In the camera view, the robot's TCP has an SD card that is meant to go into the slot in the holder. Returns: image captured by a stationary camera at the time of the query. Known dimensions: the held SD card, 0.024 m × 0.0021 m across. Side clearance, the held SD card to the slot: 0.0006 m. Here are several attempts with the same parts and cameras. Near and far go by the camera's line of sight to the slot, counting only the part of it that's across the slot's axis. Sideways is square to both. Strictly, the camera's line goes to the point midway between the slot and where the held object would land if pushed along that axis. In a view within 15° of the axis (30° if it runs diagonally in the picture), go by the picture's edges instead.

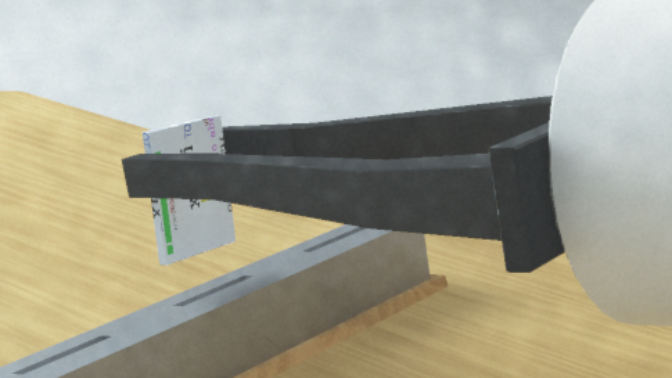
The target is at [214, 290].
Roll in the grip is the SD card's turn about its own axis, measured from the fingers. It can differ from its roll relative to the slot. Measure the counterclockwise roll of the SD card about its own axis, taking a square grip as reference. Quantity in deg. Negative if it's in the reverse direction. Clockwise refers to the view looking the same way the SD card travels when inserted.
0
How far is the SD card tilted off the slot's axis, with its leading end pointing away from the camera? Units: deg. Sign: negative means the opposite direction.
0
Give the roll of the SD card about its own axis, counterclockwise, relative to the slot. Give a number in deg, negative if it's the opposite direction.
0
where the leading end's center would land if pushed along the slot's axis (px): [204, 289]

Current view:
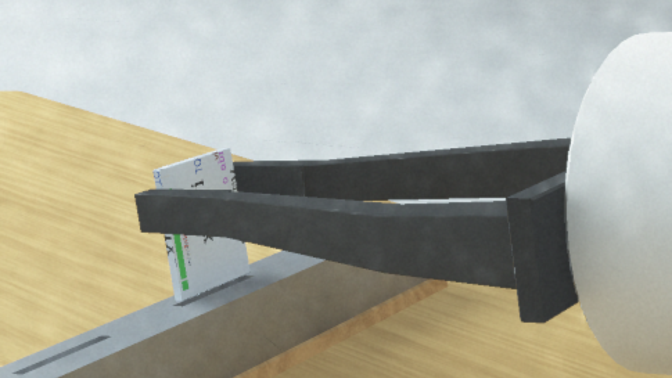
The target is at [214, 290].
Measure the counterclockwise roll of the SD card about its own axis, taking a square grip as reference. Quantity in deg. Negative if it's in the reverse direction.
0
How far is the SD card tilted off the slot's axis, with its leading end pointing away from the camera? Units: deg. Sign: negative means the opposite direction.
0
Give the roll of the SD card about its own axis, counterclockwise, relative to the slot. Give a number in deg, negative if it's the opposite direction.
0
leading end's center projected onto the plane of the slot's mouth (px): [214, 290]

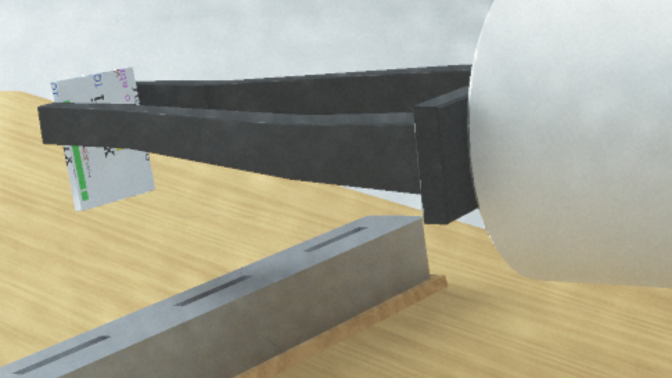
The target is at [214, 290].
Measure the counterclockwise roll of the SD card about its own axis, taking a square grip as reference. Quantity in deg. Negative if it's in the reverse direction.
-6
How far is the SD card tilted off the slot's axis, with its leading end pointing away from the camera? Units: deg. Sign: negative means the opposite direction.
-3
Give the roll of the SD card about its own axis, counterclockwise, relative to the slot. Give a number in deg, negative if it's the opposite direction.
-1
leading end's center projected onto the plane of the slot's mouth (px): [131, 283]

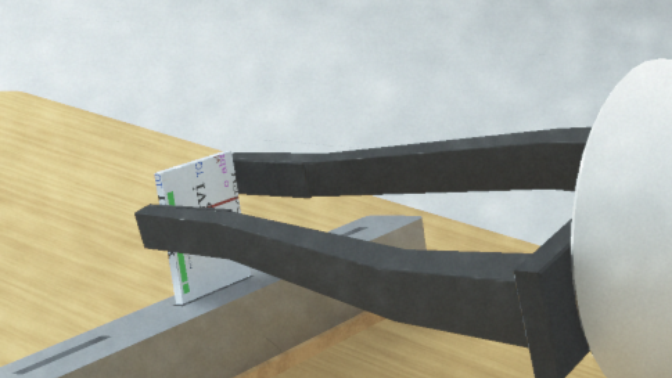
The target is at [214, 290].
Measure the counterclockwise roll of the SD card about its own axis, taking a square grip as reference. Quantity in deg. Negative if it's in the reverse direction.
0
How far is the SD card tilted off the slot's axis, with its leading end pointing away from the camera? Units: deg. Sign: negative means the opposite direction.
0
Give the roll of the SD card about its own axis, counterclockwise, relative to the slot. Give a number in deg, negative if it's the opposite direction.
0
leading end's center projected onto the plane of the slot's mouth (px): [214, 290]

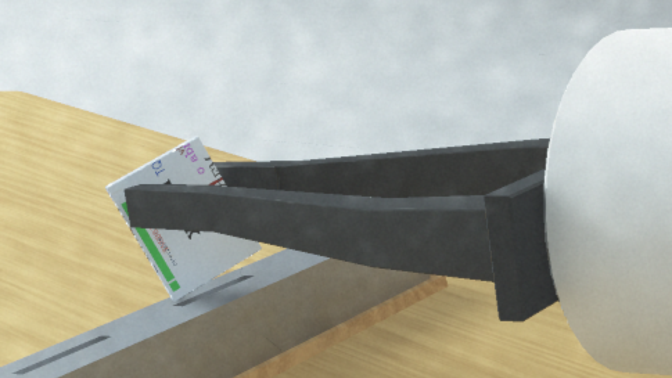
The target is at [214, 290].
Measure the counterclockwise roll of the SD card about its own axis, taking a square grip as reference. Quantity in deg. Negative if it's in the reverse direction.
-33
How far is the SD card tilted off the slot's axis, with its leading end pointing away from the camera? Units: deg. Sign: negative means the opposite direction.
4
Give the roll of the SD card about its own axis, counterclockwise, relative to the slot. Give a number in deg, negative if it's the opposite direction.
-32
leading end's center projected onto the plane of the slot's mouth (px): [220, 290]

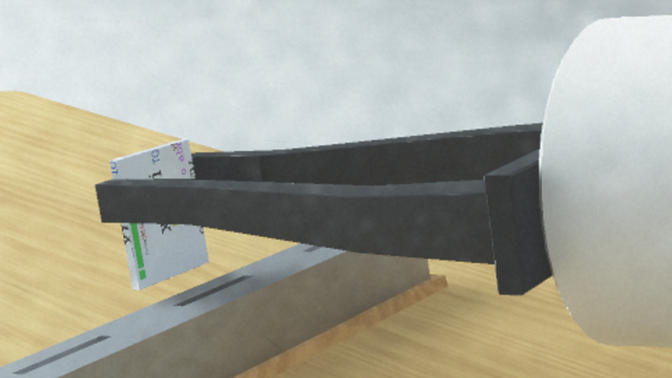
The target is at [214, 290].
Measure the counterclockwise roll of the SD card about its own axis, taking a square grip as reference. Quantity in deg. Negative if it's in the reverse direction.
-4
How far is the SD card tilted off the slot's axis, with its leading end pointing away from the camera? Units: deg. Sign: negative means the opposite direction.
0
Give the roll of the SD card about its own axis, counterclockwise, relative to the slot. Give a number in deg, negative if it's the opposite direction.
0
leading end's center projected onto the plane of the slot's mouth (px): [174, 288]

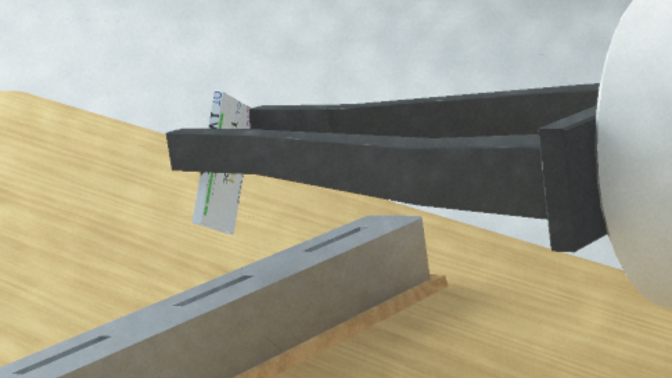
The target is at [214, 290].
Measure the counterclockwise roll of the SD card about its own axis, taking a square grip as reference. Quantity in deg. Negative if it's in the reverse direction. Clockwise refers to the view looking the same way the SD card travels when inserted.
22
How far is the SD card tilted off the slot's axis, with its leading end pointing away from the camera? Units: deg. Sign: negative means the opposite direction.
-15
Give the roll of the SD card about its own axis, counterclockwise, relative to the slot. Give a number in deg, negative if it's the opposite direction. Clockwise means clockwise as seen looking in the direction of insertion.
23
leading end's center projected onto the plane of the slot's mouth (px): [223, 288]

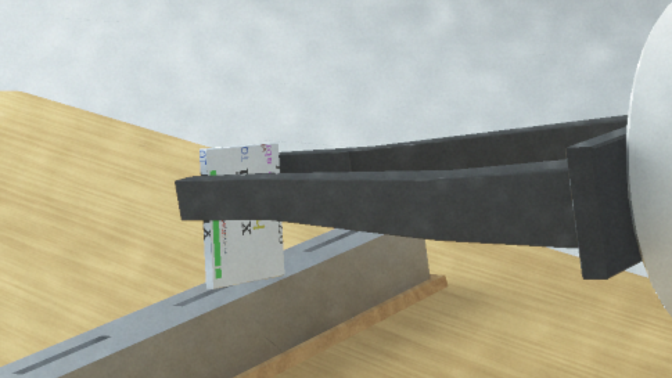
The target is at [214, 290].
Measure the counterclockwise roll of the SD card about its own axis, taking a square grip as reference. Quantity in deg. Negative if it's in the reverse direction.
0
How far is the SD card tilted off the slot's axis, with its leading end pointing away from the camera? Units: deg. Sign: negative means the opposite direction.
-6
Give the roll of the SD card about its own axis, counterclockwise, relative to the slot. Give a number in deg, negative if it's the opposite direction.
0
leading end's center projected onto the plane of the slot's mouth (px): [249, 302]
